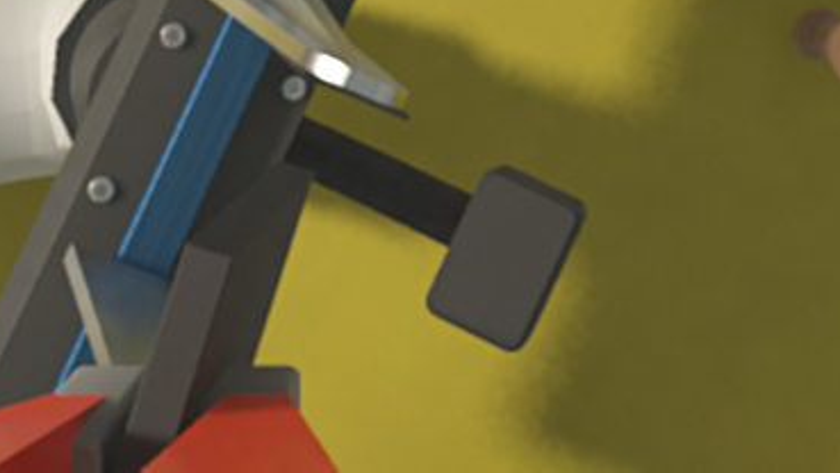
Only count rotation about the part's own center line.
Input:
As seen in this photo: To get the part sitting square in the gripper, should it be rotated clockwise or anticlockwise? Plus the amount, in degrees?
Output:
18° anticlockwise

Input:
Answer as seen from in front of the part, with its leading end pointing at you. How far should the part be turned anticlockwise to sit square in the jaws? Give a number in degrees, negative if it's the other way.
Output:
-18

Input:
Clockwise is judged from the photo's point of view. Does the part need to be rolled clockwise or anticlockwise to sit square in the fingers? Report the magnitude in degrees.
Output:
18° anticlockwise

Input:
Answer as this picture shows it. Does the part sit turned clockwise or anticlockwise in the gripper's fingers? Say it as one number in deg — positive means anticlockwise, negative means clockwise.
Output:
-18
